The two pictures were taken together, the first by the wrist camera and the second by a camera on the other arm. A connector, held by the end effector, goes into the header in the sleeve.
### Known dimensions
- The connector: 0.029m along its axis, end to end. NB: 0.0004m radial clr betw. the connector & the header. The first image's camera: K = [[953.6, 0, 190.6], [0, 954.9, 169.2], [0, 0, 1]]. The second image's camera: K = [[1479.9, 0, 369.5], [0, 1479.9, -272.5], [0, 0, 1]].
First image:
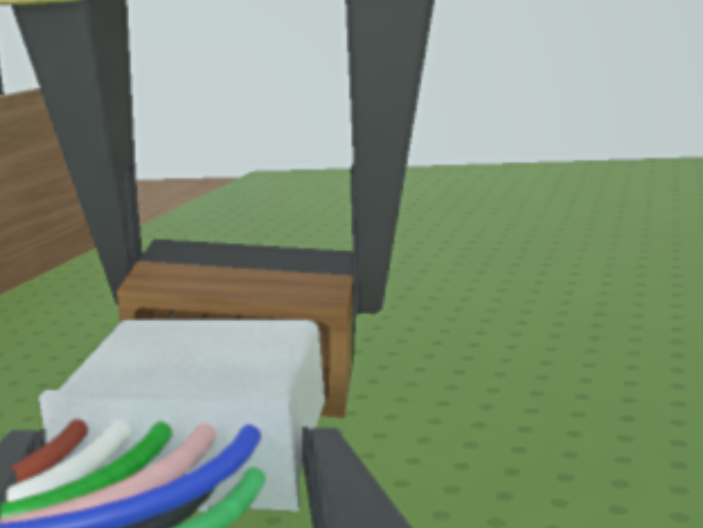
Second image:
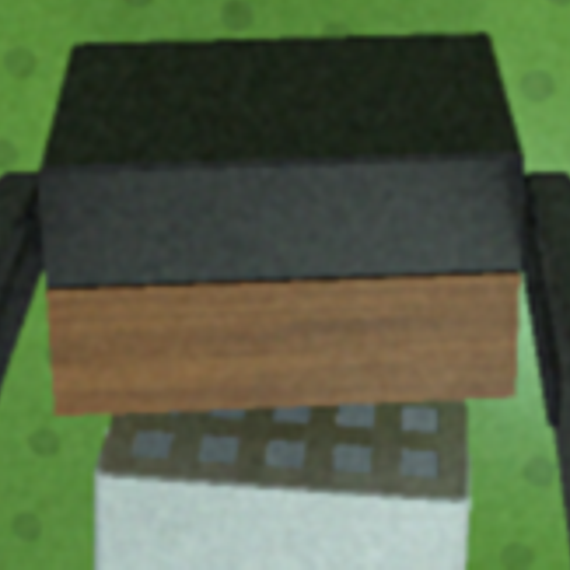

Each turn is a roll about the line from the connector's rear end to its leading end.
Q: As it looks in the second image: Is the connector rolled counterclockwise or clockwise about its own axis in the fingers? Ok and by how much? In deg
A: Clockwise, 5.1°

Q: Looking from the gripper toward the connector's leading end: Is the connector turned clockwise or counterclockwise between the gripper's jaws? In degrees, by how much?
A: Counterclockwise, 5.1°
